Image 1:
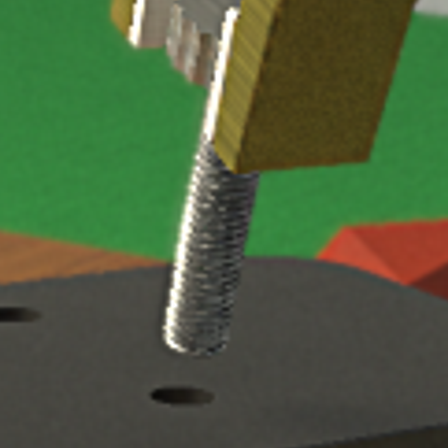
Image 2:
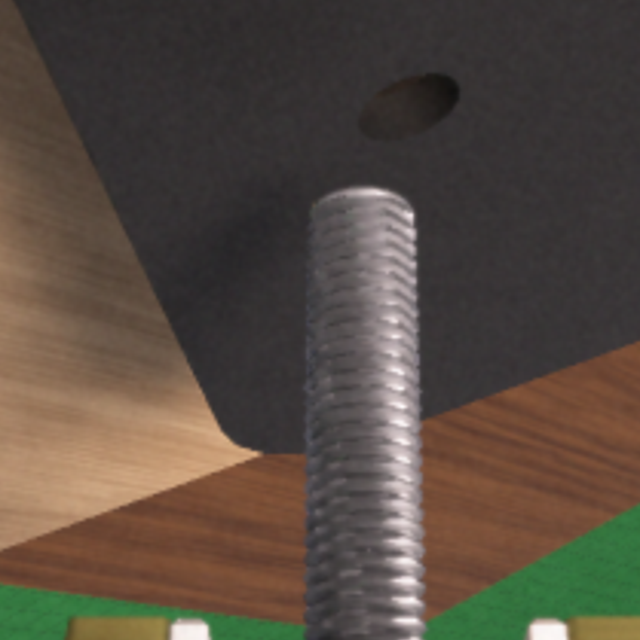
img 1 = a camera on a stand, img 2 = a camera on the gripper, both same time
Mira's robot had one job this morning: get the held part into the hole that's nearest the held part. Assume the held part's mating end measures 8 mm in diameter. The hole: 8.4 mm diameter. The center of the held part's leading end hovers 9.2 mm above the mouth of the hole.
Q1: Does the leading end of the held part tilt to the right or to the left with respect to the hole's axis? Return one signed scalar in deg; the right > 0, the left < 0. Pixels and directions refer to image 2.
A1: 18

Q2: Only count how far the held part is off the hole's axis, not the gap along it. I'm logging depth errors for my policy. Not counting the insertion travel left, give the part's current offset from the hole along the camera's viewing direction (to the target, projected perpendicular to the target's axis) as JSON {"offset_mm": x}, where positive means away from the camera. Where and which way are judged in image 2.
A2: {"offset_mm": -4.0}

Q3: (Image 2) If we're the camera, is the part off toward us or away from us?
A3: toward us

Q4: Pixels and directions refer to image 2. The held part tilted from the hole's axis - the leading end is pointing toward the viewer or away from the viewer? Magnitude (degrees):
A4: 6° away
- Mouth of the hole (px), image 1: (182, 396)
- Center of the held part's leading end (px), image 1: (194, 340)
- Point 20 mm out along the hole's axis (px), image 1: (189, 236)
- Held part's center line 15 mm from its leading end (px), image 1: (215, 232)
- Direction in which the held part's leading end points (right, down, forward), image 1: [-0.17, 0.69, 0.70]
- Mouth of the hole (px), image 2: (409, 107)
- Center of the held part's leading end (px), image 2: (360, 213)
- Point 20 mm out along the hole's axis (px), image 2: (504, 323)
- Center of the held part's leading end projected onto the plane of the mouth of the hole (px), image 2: (321, 115)
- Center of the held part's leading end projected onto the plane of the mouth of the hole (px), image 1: (191, 413)

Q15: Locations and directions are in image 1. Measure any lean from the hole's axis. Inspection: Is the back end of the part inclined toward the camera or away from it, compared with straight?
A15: The back end is inclined 17° toward the camera.

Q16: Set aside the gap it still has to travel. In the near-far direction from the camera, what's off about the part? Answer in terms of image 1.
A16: It's too near the camera.
